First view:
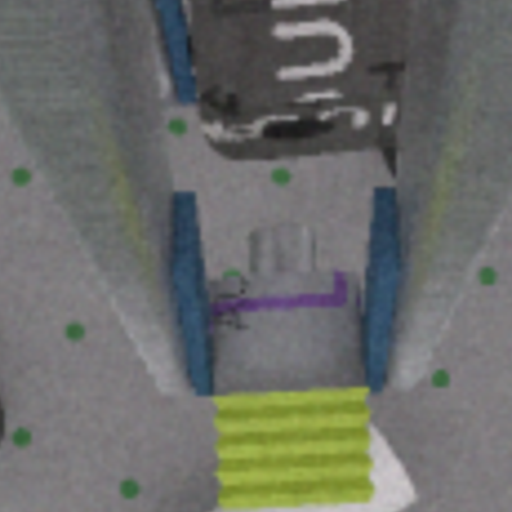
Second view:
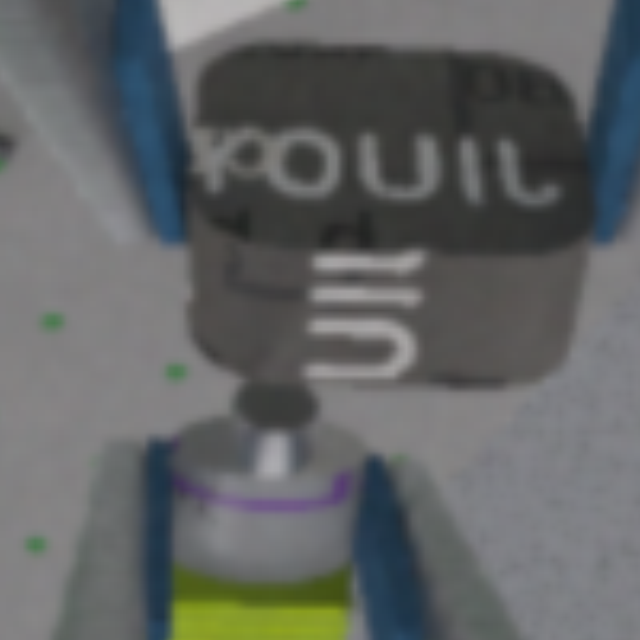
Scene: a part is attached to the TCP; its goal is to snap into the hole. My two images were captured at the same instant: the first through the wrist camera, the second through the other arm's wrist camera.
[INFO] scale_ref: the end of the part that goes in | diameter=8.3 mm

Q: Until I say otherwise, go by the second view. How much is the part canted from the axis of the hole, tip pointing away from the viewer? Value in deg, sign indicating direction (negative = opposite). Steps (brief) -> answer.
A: Tip at [276, 402]
30 mm back along its center line: [250, 610]
If it were straight, that would be at [263, 611]
The difference has a component of 0.1 px away from the viewer
At about 7.6 px/mm, that's 0.1 / 7.6 = 0.0 mm
Its rear end leans asin(0.0 / 30) = 0° that way
Final answer: 0
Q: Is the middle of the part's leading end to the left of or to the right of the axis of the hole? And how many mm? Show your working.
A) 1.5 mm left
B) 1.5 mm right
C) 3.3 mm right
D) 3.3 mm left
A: Tip at [276, 402], hole at [321, 288]
Gap along the axis ≈ 13.0 mm
Pushed straight in, it lands at [283, 297]
Its miss has a component of 37.0 px to the left
Scale that way ≈ 11.22 px/mm
Offset = 37.0 / 11.22 = 3.3 mm
Final answer: D
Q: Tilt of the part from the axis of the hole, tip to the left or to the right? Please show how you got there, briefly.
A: Tip at [276, 402]
30 mm back along its center line: [250, 610]
If it were straight, that would be at [263, 611]
The difference has a component of 13.0 px to the left
At about 9.7 px/mm, that's 13.0 / 9.7 = 1.3 mm
Its rear end leans asin(1.3 / 30) = 2° that way, so its tip points to the right
Final answer: right
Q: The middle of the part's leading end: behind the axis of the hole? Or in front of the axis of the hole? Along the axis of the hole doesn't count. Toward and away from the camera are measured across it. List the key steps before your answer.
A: The second view: tip at [276, 402], hole at [321, 288]
The first view: tip at [280, 231], hole at [297, 129]
Let g be the gap along the axis, d the offset away from the second view's camera, and s the offset to the right in the second view
s ≈ -3.3 mm
In the second view it looks 10.9 mm out along the axis: 0.76 g - 0.65 d - 0.01 s = 10.9
In the first view it looks 12.2 mm out along the axis: 0.96 g + 0.26 d - 0.01 s = 12.2
Solving: g = 13.1 mm, d = -1.4 mm
Final answer: in front
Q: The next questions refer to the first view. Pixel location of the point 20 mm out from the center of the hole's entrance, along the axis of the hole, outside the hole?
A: [313, 286]
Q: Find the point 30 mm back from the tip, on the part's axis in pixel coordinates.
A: [294, 473]
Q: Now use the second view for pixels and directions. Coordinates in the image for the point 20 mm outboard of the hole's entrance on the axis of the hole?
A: [308, 445]
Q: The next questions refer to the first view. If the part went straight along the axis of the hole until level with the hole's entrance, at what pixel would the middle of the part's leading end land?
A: [270, 129]
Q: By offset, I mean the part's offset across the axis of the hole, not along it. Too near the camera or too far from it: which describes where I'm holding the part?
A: Too near the camera.
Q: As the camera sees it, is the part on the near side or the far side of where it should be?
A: the near side
